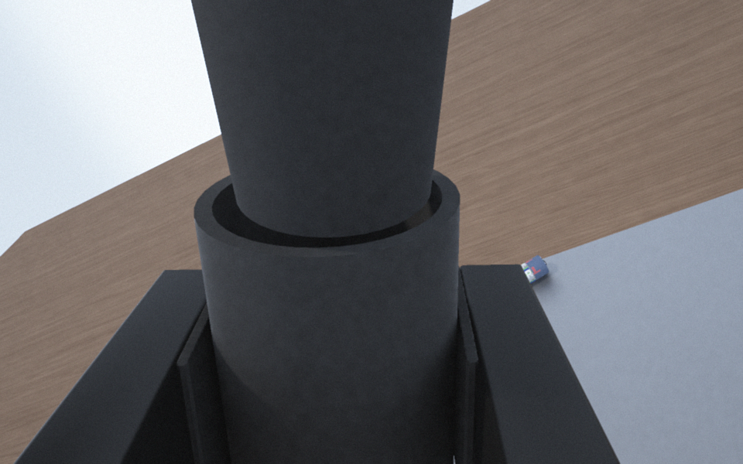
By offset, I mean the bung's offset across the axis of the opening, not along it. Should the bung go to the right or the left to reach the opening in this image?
The left

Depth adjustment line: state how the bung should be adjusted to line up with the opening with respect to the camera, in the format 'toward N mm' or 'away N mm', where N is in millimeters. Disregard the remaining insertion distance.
away 2.6 mm

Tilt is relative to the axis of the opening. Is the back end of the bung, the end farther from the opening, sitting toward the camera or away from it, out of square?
Toward the camera

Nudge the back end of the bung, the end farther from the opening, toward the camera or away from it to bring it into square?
Away from it
